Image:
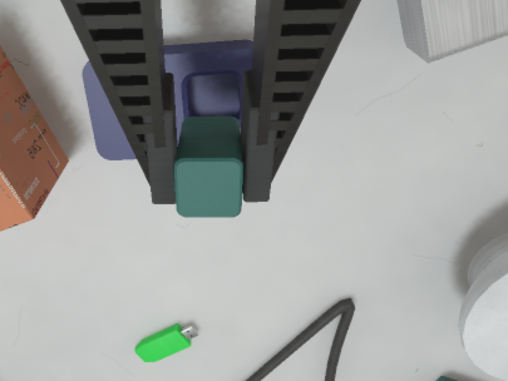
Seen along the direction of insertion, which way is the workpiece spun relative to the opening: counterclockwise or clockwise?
It's spun clockwise.
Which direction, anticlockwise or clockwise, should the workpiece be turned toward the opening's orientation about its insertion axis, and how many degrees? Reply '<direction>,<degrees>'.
anticlockwise,3
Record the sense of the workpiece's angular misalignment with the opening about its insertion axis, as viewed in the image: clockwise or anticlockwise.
clockwise
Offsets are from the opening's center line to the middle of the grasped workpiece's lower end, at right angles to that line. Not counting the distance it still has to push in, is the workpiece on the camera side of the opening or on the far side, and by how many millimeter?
On the far side, 2.8 mm.
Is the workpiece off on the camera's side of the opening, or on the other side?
the other side
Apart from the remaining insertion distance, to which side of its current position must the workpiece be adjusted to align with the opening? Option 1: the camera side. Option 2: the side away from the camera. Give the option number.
1
